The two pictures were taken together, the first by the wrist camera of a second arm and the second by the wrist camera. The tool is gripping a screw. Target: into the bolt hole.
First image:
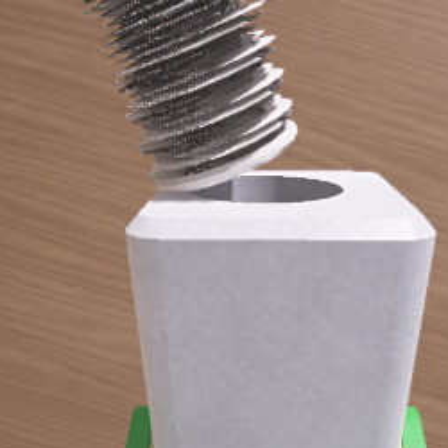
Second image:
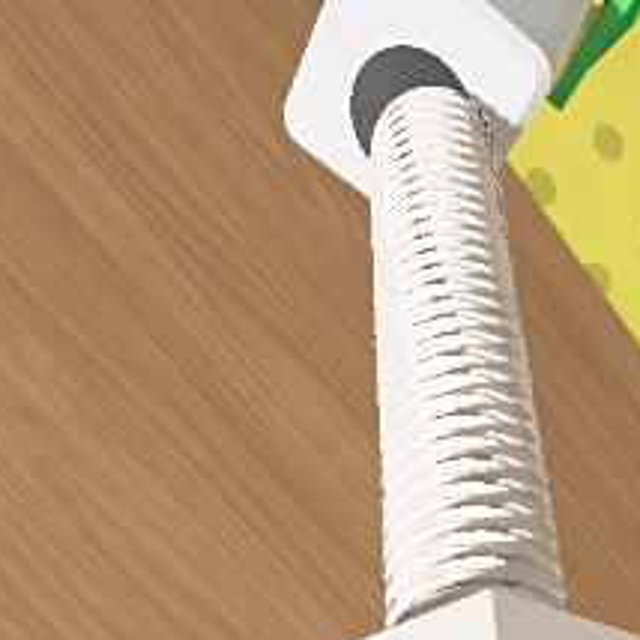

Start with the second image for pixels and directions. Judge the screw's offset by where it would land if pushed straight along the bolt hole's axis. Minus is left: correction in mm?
-4.2 mm
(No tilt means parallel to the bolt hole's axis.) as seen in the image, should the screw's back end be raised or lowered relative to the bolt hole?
it should be raised.
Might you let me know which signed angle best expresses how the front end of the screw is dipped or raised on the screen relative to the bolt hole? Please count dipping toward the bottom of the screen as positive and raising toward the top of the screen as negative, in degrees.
-3.5°
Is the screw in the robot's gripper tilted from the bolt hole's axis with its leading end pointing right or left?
left
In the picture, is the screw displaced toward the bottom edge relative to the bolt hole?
Yes
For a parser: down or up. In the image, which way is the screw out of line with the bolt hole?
down
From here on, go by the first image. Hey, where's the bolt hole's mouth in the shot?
(264, 187)
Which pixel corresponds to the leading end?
(226, 161)
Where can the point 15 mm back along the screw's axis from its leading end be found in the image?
(178, 22)
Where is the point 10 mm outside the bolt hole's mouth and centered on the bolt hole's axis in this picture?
(265, 98)
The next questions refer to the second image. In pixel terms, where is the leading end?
(432, 151)
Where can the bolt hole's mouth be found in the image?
(411, 121)
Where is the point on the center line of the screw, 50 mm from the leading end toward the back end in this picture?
(452, 362)
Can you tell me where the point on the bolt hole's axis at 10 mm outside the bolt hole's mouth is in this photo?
(392, 151)
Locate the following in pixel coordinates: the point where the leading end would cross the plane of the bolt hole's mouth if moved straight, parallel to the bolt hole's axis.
(437, 142)
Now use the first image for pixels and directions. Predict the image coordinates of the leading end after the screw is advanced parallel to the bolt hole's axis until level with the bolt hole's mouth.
(227, 187)
